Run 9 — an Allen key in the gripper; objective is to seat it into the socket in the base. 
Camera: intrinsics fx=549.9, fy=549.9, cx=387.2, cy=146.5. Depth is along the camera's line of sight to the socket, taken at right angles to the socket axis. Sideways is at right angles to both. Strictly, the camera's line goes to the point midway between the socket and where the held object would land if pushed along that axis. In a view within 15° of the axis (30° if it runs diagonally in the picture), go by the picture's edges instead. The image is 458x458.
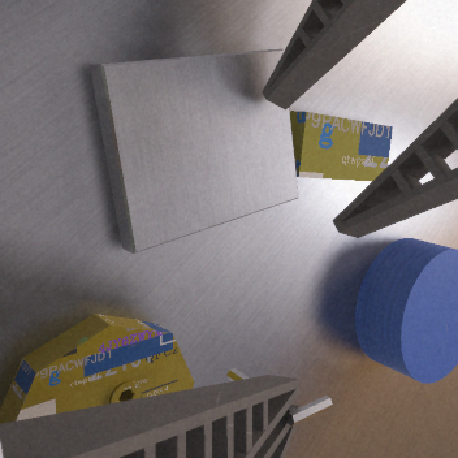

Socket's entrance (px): x=126, y=397
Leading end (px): x=231, y=373
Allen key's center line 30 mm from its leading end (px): x=295, y=417
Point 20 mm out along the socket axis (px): x=162, y=428
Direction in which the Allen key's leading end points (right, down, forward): [-0.72, -0.08, 0.68]
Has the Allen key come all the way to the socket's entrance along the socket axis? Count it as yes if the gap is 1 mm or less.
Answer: No
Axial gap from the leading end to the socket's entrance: 1.12 cm
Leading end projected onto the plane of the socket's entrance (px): x=210, y=359
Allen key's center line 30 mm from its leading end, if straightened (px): x=298, y=415
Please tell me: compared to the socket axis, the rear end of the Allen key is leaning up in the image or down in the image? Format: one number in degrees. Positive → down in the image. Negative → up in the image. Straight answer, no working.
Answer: 1
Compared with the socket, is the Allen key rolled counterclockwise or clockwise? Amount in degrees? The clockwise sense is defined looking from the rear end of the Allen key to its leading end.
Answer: Hard to tell from this view: probably between 7 deg clockwise and 23 deg counterclockwise. I'd look again from closer, or from another side.
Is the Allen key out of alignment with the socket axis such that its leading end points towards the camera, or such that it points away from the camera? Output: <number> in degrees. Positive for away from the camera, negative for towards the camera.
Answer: 1
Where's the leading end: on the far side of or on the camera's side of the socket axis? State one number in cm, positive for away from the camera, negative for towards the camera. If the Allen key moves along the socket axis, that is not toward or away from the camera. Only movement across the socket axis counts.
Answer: 1.51
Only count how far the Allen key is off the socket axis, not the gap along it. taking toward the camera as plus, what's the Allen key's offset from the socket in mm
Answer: -15.1 mm
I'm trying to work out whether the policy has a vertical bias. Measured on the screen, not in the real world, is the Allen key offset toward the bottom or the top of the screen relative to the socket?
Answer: Top
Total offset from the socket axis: 2.47 cm
